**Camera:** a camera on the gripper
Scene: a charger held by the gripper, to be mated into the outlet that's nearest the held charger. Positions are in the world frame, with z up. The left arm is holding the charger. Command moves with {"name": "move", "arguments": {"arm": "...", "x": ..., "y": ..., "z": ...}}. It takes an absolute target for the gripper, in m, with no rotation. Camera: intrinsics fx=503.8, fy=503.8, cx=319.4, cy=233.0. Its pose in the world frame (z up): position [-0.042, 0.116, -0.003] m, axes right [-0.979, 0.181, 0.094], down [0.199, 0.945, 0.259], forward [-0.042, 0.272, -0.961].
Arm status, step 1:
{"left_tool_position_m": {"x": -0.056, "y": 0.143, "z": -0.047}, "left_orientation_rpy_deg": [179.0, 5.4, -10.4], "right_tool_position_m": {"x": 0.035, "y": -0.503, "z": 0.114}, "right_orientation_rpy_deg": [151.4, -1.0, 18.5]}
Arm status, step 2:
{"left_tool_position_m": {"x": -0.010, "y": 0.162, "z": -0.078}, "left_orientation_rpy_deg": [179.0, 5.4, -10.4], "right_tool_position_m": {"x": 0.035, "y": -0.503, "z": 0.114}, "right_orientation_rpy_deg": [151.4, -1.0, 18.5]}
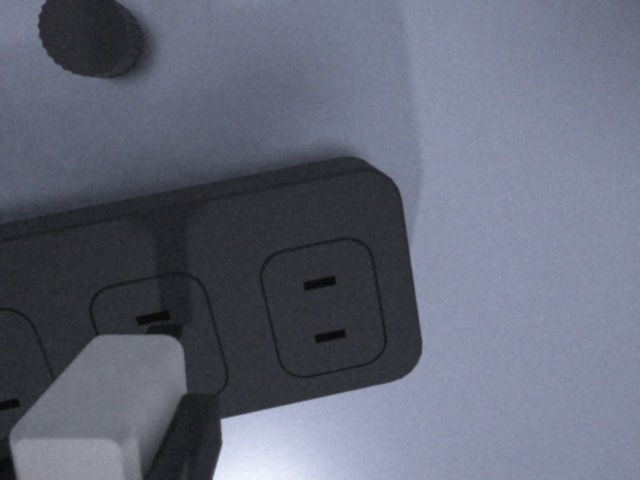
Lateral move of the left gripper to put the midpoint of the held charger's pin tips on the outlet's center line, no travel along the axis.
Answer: {"name": "move", "arguments": {"arm": "left", "x": -0.007, "y": 0.162, "z": -0.078}}
